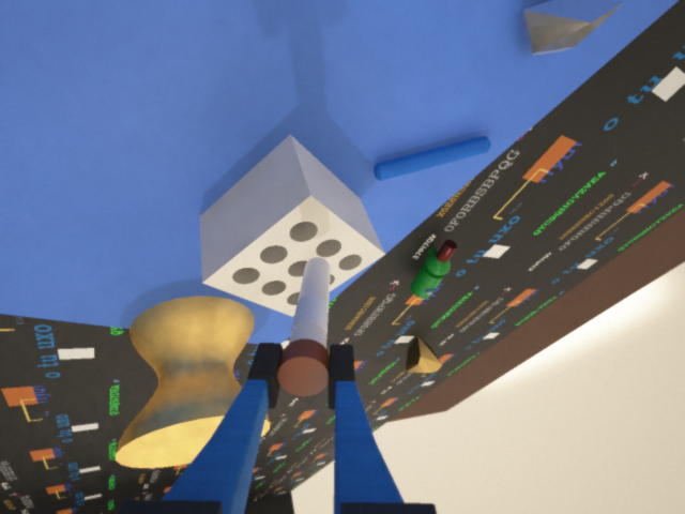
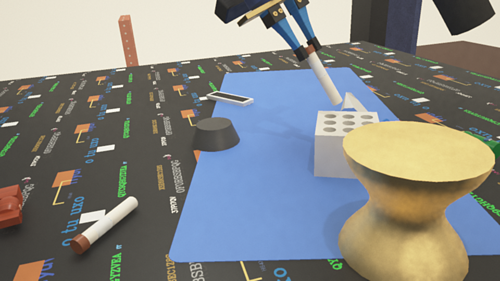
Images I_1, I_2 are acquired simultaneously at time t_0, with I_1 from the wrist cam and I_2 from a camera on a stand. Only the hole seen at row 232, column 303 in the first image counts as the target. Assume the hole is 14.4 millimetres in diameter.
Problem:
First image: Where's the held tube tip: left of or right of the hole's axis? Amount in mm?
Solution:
1.7 mm right

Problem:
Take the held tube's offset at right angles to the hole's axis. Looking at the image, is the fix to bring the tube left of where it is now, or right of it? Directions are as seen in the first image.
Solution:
The fix is to bring it left.
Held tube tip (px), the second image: [338, 103]

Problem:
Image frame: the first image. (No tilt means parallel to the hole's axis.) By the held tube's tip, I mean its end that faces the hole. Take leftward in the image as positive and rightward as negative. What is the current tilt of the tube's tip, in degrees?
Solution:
-10°

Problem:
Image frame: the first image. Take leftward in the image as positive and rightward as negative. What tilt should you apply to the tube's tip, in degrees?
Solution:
10°
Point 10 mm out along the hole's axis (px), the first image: [307, 246]
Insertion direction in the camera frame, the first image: [-0.27, -0.75, 0.60]
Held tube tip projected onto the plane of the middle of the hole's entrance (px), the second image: [337, 117]
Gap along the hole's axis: 17.7 mm
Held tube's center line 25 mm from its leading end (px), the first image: [314, 293]
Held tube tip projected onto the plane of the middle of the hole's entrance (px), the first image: [310, 241]
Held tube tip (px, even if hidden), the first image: [317, 268]

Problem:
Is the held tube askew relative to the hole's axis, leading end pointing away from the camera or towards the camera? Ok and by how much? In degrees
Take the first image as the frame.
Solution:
30 degrees away

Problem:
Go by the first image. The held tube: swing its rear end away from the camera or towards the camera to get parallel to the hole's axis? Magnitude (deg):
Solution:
30 degrees away
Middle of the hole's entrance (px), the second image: [330, 116]

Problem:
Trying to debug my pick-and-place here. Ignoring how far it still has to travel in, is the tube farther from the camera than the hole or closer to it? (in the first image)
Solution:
Farther

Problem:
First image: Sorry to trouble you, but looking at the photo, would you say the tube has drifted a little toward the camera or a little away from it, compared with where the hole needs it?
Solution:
away
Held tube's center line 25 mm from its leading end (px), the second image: [327, 84]
